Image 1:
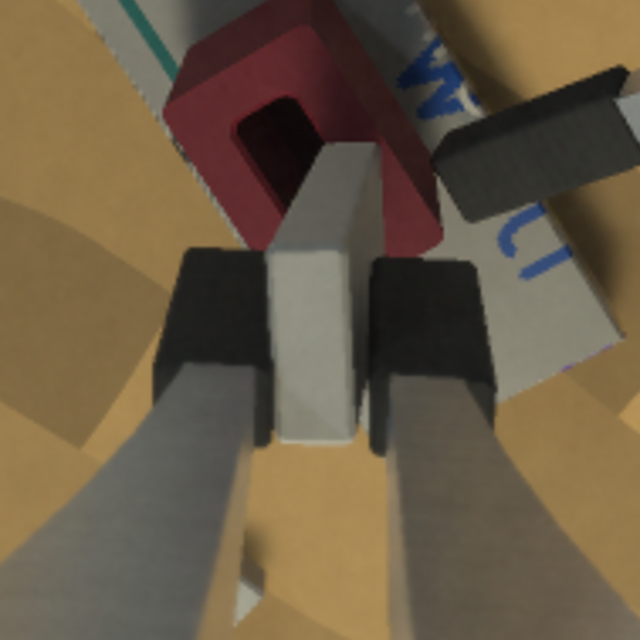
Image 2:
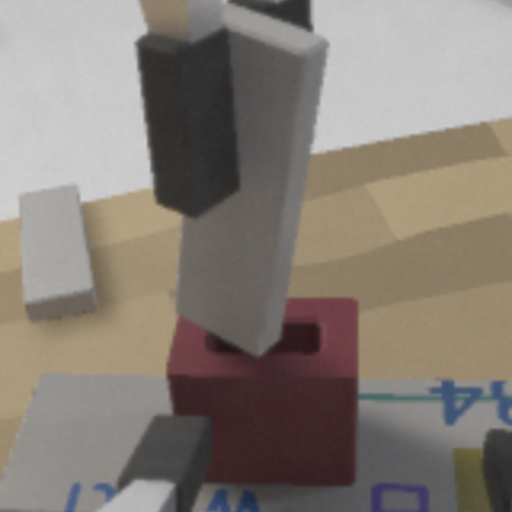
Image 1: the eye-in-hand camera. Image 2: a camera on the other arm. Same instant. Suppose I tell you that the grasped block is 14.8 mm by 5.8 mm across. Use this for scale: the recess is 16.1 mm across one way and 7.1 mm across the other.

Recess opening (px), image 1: [302, 175]
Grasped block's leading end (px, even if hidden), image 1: [354, 215]
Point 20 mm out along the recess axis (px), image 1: [294, 250]
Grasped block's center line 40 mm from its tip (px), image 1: [317, 325]
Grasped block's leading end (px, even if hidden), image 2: [226, 325]
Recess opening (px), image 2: [265, 334]
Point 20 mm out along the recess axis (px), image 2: [258, 217]
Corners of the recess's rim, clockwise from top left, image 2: [213, 318], [322, 319], [320, 351], [207, 350]
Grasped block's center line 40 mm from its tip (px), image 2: [258, 66]
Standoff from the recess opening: 4.0 mm
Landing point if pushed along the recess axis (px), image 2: [228, 347]
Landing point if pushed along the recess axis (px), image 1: [354, 201]
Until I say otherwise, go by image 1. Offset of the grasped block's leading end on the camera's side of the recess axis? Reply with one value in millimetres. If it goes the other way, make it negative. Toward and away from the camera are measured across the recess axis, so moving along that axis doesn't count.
-2.5
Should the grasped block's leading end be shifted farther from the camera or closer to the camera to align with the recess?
Closer
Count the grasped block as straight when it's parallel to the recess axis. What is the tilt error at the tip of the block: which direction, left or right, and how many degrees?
Right, 4.1°
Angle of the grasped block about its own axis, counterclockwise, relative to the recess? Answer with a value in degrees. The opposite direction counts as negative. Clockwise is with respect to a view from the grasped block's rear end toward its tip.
-28.6
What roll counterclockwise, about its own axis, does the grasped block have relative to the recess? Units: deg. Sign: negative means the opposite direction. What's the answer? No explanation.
-28.6
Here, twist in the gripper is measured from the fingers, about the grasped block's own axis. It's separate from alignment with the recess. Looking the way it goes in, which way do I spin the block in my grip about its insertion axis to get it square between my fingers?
Clockwise
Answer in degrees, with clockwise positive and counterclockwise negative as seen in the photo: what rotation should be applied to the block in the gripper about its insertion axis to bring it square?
+4.7°
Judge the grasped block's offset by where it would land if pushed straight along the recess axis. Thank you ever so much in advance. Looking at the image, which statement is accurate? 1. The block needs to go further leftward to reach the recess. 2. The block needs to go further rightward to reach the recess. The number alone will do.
1
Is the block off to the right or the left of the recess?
It's off to the right.
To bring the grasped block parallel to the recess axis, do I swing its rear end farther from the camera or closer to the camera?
Farther
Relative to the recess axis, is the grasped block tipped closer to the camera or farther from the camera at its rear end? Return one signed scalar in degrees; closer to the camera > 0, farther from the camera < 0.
+8.9
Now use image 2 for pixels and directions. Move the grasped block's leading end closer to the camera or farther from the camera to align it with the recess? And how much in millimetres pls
Farther, 2.2 mm
